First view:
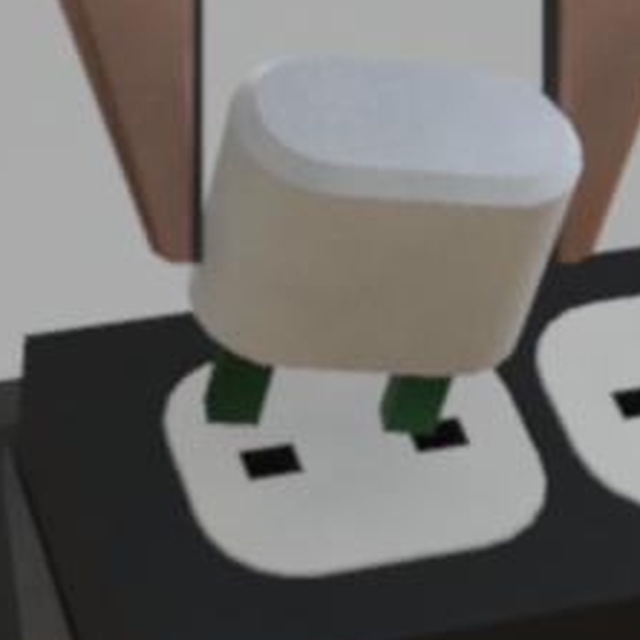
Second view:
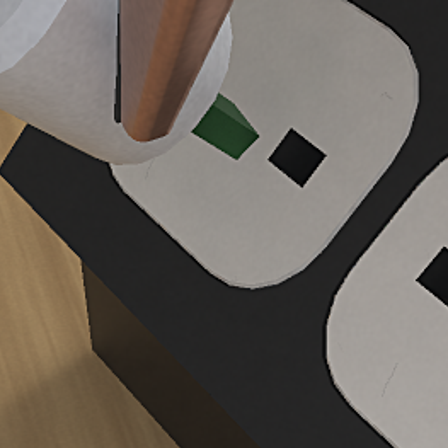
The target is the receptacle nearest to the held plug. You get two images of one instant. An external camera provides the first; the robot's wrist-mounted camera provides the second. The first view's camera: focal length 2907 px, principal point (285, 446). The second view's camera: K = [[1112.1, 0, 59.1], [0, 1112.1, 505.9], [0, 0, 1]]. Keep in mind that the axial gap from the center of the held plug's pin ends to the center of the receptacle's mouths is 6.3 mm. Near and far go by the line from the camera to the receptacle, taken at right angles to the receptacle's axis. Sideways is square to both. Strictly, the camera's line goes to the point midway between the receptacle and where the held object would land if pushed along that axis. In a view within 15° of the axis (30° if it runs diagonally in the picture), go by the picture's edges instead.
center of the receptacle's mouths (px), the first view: (355, 448)
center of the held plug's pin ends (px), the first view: (318, 420)
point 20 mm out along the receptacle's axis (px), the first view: (378, 337)
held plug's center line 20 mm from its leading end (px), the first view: (354, 303)
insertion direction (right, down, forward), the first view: [-0.12, 0.66, 0.74]
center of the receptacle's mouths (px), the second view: (244, 116)
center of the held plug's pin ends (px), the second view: (193, 76)
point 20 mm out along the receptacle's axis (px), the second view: (154, 55)
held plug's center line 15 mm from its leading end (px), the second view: (129, 32)
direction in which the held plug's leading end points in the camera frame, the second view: [0.60, 0.04, 0.80]
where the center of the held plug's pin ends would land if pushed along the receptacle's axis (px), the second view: (219, 95)
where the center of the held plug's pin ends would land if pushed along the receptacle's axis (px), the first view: (311, 454)

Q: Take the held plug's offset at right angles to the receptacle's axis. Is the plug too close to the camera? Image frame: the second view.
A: No.

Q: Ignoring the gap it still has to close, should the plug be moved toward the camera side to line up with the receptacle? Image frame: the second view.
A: Yes

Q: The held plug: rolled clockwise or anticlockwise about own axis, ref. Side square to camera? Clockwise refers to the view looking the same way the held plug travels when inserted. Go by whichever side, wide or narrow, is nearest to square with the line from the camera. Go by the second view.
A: clockwise

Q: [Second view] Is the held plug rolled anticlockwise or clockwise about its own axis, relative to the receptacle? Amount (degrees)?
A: 11° clockwise

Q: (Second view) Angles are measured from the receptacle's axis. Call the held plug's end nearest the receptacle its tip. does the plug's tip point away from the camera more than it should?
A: yes

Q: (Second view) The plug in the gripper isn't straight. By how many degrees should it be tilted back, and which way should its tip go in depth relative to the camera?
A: 5°, tip toward the camera

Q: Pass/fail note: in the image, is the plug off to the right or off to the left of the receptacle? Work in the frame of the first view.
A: Off to the left

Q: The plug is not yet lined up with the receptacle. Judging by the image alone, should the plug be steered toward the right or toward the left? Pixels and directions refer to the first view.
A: Toward the right

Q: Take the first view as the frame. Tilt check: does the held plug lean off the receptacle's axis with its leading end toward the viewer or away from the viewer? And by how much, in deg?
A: 3° toward
